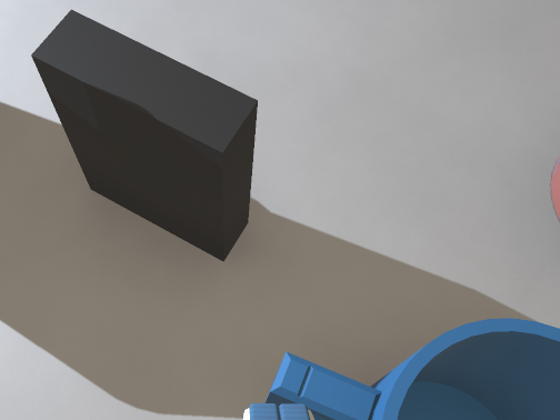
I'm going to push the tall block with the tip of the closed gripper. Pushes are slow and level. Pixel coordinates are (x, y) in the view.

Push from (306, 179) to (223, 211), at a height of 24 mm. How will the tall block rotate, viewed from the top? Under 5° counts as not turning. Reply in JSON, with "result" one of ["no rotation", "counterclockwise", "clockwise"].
{"result": "clockwise"}

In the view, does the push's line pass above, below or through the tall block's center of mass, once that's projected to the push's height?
Below it

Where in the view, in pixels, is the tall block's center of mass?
(158, 153)
